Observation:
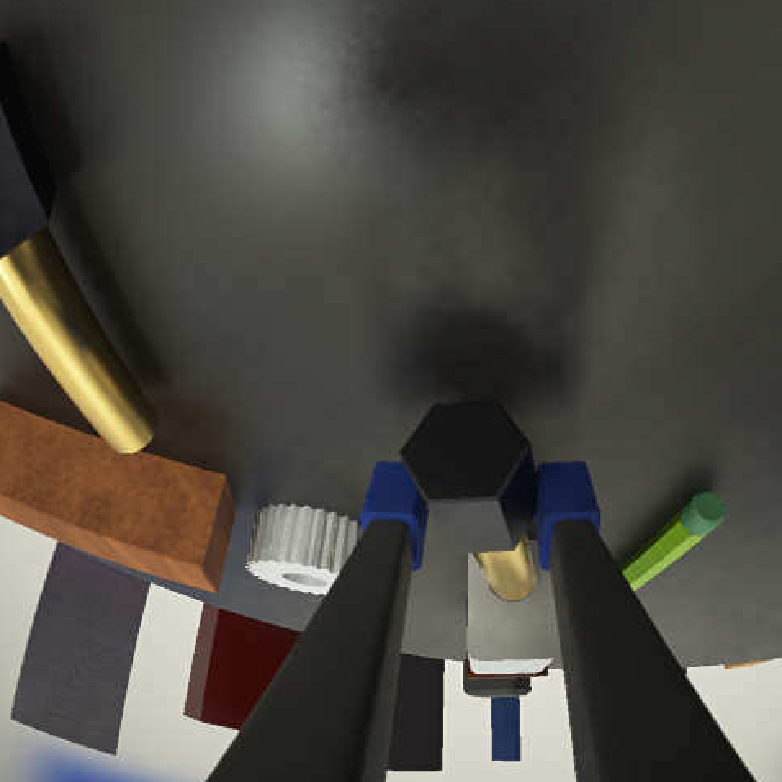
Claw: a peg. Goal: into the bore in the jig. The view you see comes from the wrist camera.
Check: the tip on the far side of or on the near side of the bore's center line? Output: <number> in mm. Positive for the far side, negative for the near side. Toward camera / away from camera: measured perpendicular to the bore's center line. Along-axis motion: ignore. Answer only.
-1.0

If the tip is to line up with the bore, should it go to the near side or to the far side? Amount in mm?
1.0 mm to the far side

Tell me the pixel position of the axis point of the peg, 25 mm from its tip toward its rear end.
(502, 551)

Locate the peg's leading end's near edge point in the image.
(509, 600)

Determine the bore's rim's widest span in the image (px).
48

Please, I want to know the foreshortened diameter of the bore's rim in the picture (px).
43

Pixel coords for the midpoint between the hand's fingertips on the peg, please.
(480, 491)

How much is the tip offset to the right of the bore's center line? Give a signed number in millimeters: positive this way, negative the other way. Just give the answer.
0.2

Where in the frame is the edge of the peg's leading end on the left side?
(490, 576)

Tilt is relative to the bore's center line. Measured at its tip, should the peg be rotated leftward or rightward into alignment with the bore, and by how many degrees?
Leftward, 9°

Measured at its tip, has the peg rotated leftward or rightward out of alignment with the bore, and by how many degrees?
Rightward, 9°

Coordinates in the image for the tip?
(513, 579)

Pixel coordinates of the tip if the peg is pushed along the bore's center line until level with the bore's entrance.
(512, 582)

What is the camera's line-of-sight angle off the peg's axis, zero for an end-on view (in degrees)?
17

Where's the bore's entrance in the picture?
(512, 579)

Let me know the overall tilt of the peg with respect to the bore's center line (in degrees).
9
